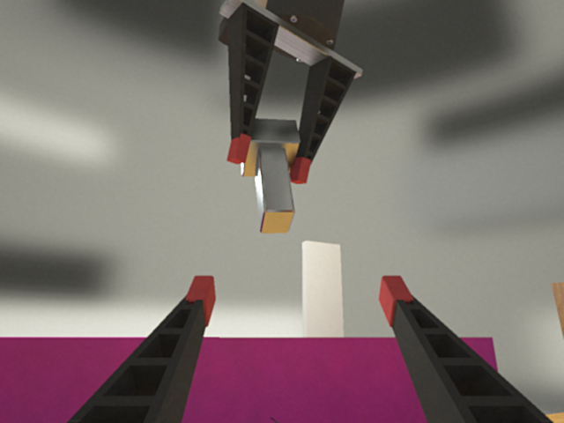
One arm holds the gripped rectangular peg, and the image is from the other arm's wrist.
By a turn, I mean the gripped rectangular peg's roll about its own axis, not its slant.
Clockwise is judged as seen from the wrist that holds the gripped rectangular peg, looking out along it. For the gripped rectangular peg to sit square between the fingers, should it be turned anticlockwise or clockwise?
Anticlockwise

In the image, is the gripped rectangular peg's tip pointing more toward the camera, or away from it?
Toward

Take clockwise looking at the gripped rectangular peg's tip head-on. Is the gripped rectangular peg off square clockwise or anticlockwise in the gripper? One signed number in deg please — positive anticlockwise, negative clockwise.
25

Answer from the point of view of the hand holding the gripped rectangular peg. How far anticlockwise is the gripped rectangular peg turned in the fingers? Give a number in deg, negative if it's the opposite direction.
-25

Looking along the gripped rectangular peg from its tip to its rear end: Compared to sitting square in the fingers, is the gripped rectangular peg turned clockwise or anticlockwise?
Anticlockwise
